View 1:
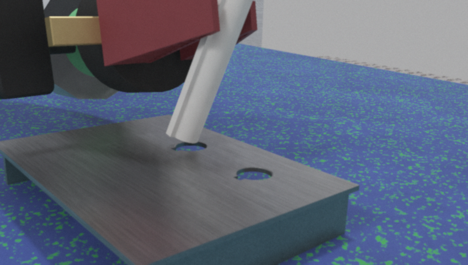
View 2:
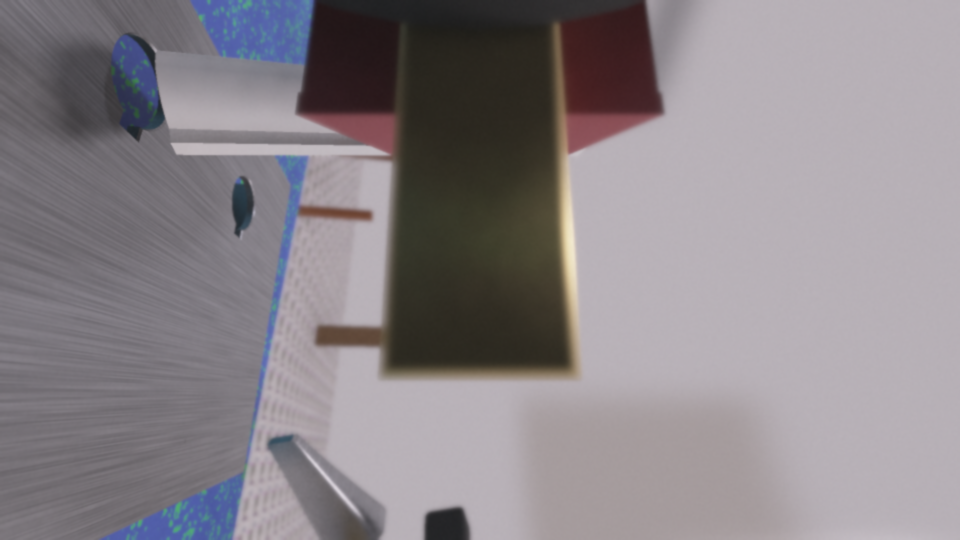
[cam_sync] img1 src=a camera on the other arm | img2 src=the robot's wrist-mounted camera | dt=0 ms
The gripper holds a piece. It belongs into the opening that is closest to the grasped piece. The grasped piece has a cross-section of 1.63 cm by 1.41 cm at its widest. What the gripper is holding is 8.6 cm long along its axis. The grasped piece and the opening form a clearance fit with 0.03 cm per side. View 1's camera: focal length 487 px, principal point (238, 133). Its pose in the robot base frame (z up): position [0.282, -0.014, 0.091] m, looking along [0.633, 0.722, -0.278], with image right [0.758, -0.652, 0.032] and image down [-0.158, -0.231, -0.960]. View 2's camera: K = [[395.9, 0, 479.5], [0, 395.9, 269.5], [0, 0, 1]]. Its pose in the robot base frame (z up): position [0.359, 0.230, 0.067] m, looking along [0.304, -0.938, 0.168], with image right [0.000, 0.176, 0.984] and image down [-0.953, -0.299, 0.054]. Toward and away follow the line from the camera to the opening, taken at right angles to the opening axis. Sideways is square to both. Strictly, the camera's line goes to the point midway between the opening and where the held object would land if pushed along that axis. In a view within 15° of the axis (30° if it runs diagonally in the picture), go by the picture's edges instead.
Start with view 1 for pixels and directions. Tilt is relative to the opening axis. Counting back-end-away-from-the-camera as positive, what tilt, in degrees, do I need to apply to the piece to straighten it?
2 degrees
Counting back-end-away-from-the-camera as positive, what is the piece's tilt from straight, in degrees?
-2 degrees
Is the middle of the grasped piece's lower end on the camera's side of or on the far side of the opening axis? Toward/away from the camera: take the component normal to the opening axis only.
Camera's side
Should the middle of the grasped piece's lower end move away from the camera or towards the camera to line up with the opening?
Away
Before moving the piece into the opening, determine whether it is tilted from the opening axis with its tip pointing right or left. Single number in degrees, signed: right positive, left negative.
-20
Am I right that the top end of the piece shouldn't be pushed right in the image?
Yes
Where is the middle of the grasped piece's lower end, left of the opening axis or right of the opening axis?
Left
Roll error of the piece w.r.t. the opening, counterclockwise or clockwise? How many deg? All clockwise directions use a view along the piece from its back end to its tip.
Counterclockwise, 3°
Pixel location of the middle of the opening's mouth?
(191, 146)
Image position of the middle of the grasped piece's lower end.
(183, 136)
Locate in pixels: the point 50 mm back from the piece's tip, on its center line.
(222, 35)
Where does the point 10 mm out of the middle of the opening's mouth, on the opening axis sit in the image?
(191, 125)
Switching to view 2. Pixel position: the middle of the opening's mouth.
(145, 84)
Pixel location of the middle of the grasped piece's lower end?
(168, 98)
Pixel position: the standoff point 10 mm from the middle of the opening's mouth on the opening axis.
(209, 91)
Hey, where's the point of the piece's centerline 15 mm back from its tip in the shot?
(270, 104)
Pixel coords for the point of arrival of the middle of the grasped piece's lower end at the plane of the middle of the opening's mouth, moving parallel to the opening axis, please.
(134, 94)
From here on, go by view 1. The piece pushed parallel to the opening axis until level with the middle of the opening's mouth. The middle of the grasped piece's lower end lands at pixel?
(183, 146)
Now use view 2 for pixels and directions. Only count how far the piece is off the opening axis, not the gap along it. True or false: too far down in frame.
True
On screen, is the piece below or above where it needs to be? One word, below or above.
below
